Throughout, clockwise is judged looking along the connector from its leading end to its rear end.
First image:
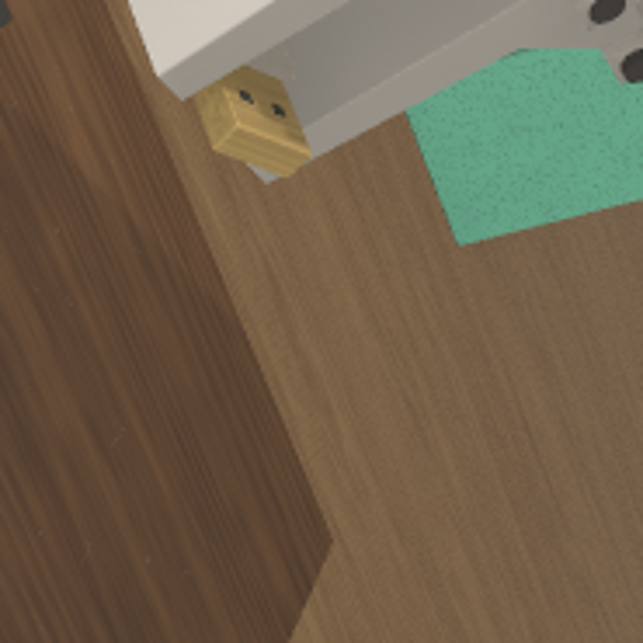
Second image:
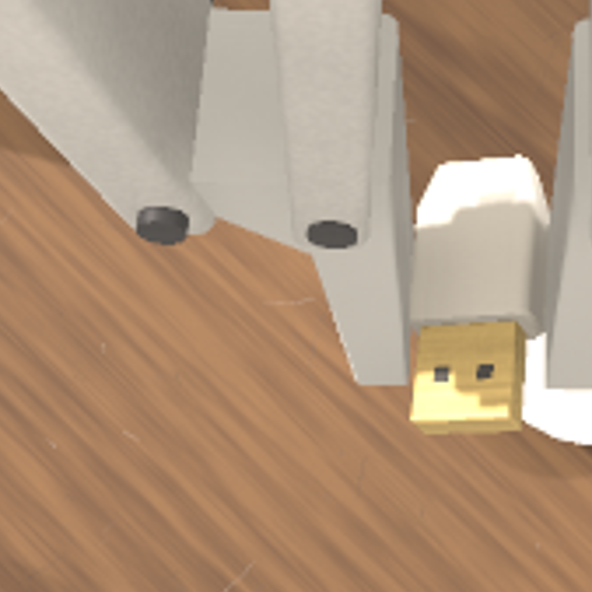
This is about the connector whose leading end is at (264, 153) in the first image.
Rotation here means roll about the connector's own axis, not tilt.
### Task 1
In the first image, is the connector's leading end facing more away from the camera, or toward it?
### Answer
toward

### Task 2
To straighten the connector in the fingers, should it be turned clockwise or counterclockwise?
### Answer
clockwise

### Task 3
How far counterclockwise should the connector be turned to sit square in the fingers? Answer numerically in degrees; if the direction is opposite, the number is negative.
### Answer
-20
